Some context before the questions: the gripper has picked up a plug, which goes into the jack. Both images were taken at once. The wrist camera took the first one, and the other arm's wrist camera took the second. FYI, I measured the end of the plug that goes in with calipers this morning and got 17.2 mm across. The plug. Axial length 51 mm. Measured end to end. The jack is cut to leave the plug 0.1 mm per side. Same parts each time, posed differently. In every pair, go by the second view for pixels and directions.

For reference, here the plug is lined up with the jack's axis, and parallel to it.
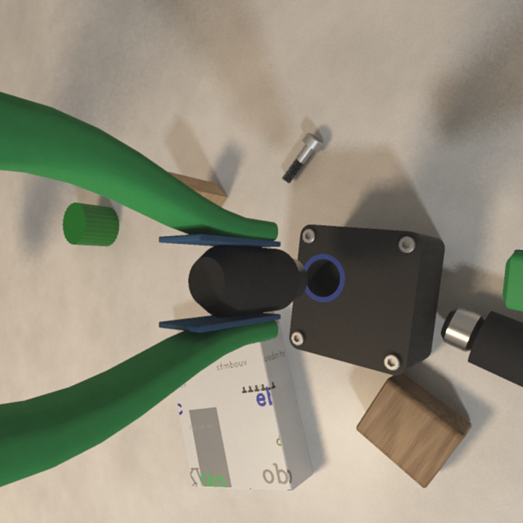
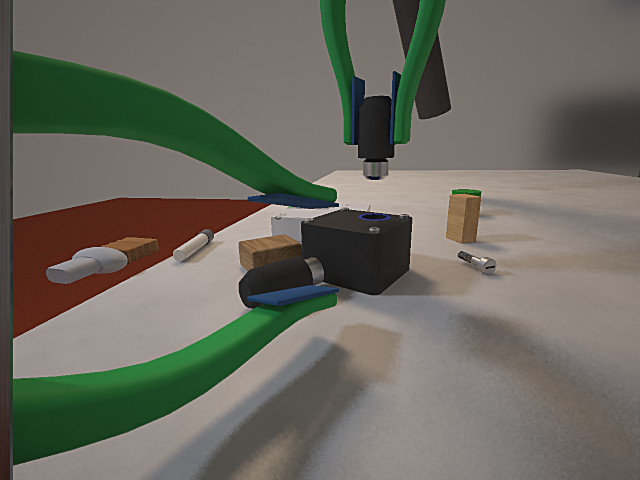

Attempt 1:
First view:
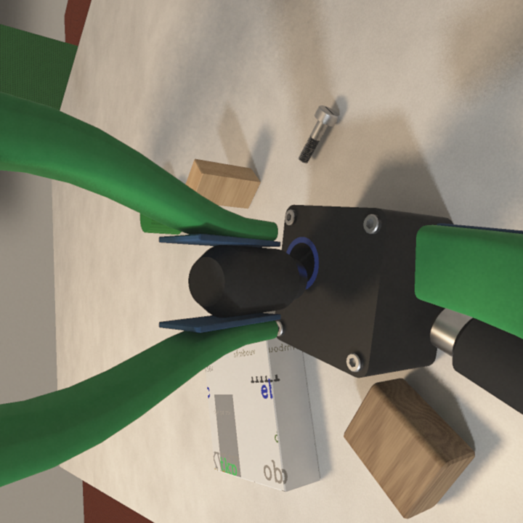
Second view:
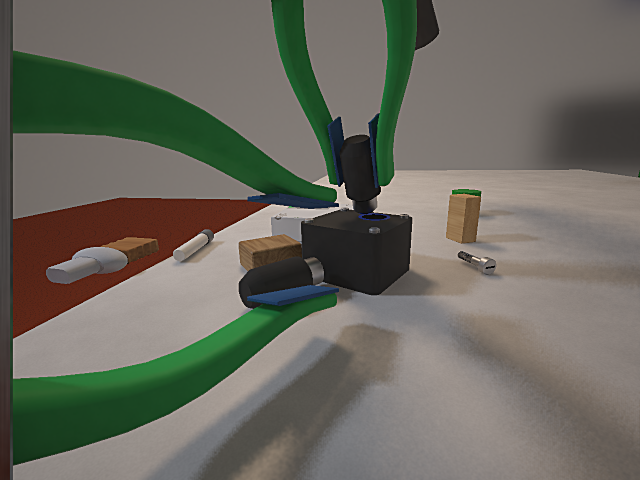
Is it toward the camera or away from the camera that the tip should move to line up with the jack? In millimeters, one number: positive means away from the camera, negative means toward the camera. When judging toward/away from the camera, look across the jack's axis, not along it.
-2

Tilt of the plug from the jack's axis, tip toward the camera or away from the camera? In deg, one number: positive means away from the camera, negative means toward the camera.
19

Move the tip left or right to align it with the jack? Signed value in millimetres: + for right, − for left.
6

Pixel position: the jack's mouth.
(374, 216)

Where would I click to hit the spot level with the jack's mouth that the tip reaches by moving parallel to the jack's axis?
(365, 216)

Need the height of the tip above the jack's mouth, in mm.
4 mm

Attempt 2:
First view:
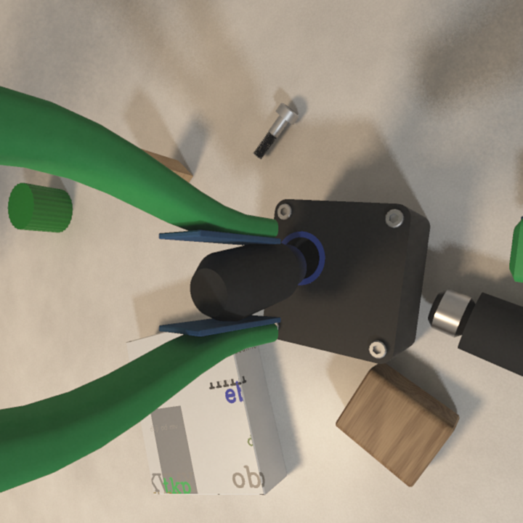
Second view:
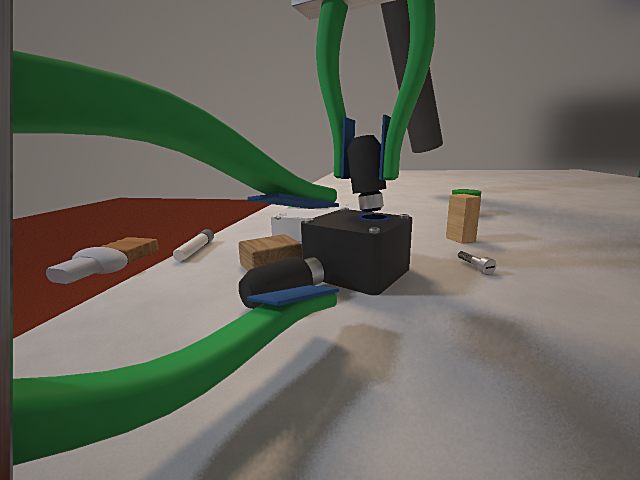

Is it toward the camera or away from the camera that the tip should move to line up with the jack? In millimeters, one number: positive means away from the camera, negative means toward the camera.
-3

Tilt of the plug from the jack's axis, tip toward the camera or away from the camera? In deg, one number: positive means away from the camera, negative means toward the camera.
-7

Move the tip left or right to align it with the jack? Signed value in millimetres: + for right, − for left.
2

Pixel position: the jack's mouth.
(374, 216)

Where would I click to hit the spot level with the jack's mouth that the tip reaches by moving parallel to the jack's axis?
(371, 215)

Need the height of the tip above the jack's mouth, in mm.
3 mm

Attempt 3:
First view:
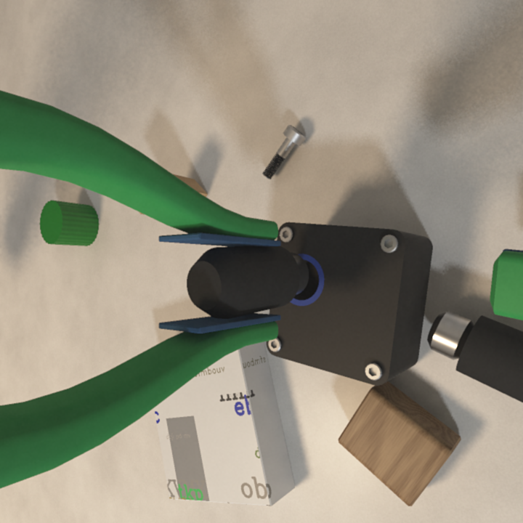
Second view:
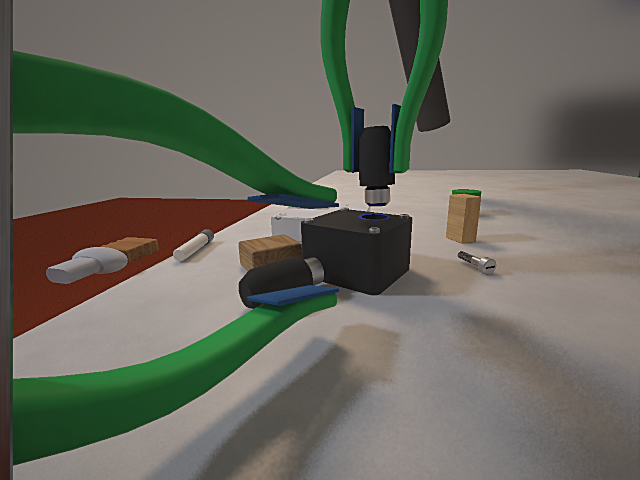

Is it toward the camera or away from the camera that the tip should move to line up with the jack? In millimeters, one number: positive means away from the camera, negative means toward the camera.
3

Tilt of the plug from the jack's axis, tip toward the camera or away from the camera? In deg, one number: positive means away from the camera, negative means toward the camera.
-4

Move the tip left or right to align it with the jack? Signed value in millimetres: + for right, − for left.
-2

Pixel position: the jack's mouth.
(374, 216)

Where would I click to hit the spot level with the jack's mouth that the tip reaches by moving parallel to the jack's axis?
(377, 217)

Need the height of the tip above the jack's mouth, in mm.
9 mm

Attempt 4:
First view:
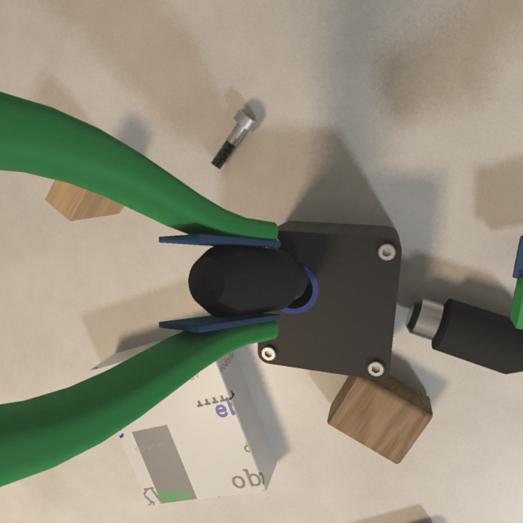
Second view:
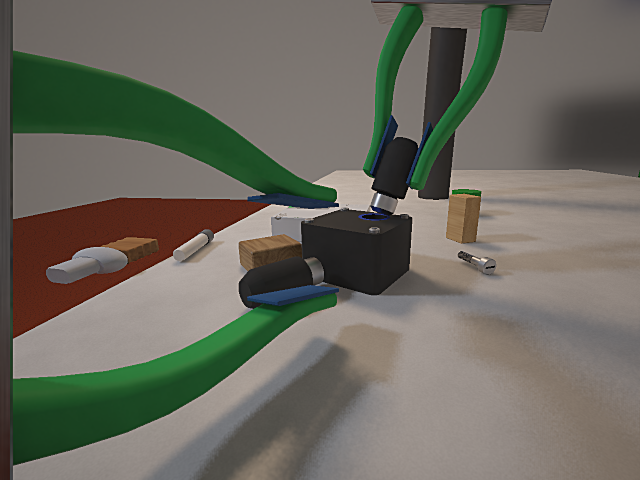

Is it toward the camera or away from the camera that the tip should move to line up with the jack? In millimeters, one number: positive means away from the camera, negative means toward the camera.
3

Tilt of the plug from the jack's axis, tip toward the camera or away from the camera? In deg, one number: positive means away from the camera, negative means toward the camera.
-15

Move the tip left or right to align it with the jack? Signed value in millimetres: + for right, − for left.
-4

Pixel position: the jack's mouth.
(374, 216)

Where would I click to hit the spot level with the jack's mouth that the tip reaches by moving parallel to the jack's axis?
(380, 217)

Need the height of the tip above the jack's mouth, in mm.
3 mm
